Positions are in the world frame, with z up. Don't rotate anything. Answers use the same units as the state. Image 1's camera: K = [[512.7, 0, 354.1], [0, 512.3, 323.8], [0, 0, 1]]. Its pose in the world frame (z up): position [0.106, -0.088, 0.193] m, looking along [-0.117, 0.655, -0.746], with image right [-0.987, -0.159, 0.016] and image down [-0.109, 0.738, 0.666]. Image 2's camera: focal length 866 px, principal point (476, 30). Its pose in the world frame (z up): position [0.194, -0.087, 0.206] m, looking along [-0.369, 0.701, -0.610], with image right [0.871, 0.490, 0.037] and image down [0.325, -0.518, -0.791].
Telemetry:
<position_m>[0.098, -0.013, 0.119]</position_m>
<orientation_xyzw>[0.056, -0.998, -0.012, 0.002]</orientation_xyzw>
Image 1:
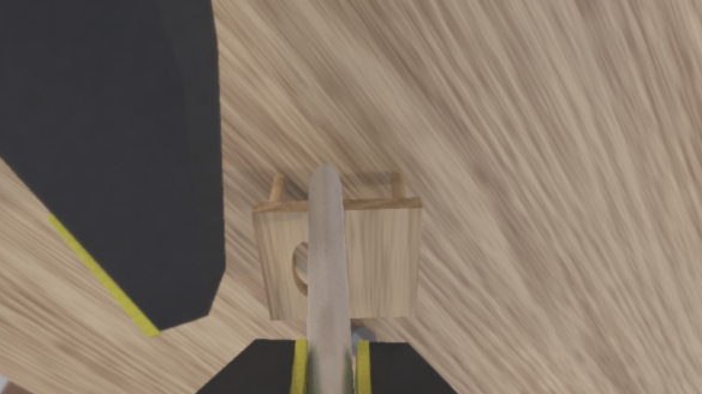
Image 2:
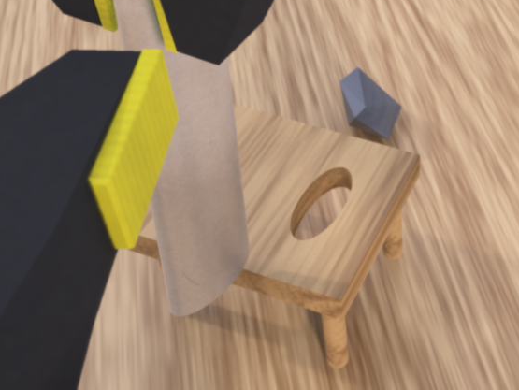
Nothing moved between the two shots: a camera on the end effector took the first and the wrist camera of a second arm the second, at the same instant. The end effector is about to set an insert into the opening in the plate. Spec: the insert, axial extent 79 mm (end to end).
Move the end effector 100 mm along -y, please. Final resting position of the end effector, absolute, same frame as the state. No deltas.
[0.098, -0.113, 0.119]
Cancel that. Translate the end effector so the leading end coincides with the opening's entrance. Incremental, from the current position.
[0.002, 0.032, -0.008]
